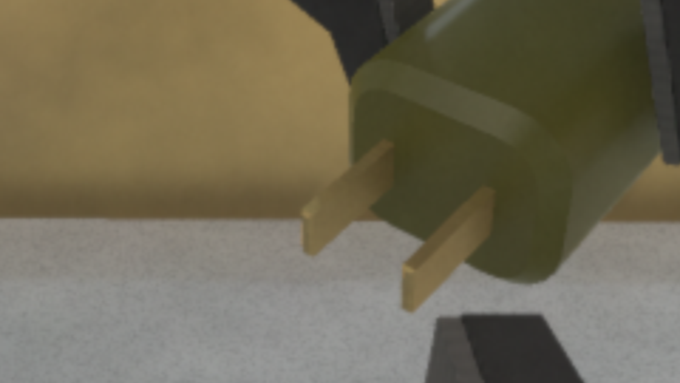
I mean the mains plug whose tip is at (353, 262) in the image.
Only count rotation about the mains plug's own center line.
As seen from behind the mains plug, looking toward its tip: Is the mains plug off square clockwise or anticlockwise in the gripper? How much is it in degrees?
anticlockwise, 17°
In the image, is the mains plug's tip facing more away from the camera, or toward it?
toward
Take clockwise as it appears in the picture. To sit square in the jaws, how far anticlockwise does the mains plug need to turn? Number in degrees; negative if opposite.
17
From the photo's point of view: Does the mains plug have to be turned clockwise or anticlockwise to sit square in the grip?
anticlockwise
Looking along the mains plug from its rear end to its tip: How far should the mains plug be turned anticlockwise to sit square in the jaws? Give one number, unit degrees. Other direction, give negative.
-17
